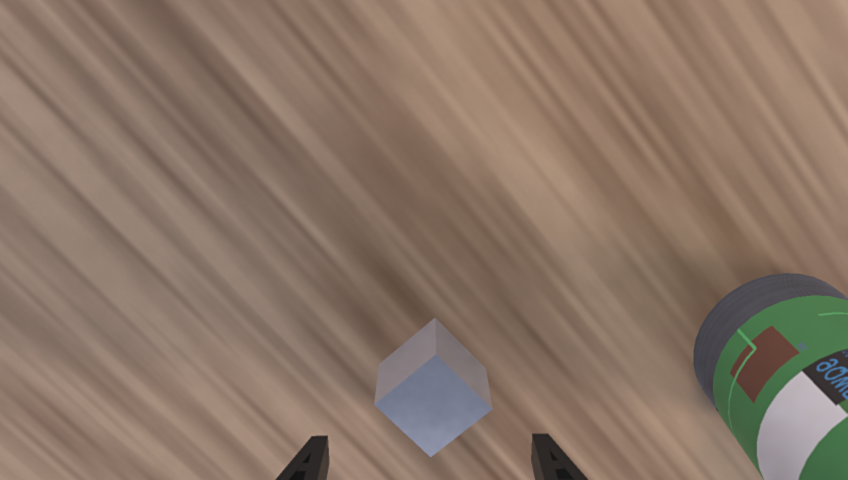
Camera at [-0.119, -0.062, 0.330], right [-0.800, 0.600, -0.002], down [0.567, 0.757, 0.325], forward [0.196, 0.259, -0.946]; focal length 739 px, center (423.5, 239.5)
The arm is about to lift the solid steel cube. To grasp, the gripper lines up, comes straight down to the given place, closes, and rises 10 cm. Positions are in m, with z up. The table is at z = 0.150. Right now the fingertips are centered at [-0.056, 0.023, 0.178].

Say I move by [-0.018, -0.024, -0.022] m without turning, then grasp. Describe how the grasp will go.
The fingers miss it, and close on air.

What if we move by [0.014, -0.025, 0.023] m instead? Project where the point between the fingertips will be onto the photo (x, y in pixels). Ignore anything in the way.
[305, 464]
